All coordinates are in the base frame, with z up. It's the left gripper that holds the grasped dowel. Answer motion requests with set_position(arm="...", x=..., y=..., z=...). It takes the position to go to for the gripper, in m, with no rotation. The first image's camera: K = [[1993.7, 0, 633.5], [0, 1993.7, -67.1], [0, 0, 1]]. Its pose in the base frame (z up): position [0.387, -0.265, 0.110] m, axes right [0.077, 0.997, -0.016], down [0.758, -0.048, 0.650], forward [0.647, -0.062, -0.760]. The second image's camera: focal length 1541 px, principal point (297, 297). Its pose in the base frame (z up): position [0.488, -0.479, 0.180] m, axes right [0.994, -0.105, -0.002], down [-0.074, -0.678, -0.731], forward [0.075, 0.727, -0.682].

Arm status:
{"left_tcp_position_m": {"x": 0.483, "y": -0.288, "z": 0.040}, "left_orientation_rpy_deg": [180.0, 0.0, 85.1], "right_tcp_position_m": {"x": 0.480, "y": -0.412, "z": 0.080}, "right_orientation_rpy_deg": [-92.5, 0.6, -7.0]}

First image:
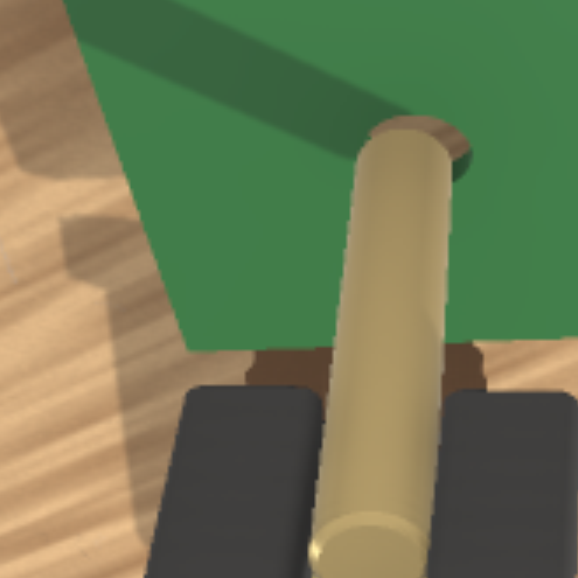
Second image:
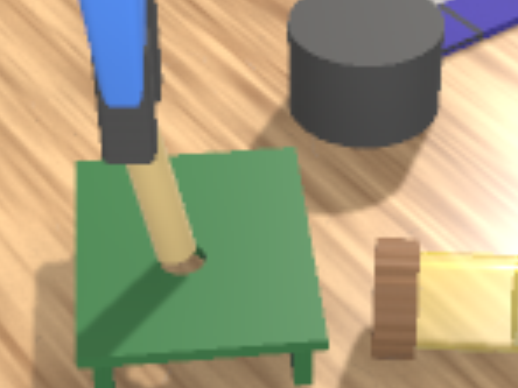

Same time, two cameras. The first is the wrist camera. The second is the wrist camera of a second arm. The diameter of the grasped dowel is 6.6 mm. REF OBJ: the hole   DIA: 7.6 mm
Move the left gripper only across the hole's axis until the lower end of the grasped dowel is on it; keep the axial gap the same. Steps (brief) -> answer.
Now at {"x": 0.483, "y": -0.288, "z": 0.040}
Move by {"x": 0.001, "y": 0.001, "z": 0.000}
x: 0.483 + 0.001 = 0.484
y: -0.288 + 0.001 = -0.287
z: 0.040 + 0.000 = 0.040
Final answer: set_position(arm="left", x=0.484, y=-0.287, z=0.040)

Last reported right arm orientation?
[-92.5, 0.6, -7.0]
